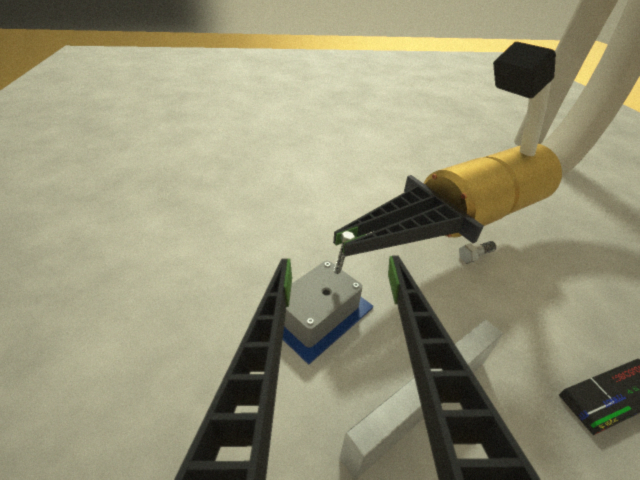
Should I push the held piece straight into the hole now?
Not yet. Swing the held piece's top 8 deg to the left and 4 deg nearer to the camera, pivoting on its bottom. Shift the held piece 7 mm to the left and 10 mm nearer to the camera. Then guide it straight in.

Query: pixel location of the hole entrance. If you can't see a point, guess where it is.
[326, 291]

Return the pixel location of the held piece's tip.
[336, 272]

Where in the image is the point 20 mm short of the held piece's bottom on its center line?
[342, 254]

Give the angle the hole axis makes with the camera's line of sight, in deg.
41

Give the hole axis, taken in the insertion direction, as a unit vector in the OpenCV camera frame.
[-0.05, 0.75, 0.66]

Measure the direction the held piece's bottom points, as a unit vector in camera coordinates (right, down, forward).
[-0.19, 0.77, 0.60]

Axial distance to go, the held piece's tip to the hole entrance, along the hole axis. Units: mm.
15 mm

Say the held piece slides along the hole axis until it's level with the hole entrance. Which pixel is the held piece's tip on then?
[335, 283]
